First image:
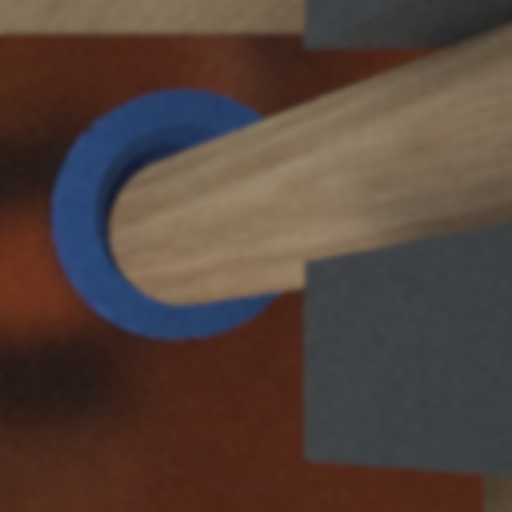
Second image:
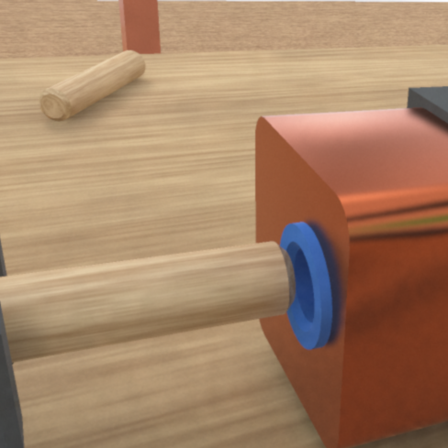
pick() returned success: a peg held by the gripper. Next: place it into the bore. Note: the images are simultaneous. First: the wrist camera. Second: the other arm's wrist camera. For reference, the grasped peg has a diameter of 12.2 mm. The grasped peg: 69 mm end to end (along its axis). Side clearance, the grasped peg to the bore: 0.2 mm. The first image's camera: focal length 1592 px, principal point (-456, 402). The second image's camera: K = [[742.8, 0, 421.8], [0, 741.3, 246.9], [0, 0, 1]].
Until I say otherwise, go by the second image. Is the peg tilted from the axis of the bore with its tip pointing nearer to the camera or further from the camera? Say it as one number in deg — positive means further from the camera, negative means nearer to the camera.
0

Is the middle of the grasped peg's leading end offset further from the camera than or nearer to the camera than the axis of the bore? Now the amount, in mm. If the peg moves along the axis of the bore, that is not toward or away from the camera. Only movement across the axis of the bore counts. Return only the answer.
Further, 0.9 mm

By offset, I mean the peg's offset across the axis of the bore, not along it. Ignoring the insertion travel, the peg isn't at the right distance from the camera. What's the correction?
Bring it closer to the camera.
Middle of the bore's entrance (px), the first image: (183, 213)
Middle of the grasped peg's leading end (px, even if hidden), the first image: (176, 233)
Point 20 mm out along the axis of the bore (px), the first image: (293, 181)
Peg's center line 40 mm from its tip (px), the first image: (443, 161)
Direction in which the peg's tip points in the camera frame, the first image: [0.00, 0.00, 1.00]
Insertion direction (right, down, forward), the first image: [0.00, 0.00, 1.00]
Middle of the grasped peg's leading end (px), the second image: (286, 276)
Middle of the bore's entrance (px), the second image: (298, 286)
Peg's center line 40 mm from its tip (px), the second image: (14, 318)
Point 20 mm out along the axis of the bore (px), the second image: (173, 306)
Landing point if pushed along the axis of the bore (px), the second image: (295, 275)
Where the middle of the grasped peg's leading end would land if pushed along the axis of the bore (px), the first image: (169, 235)
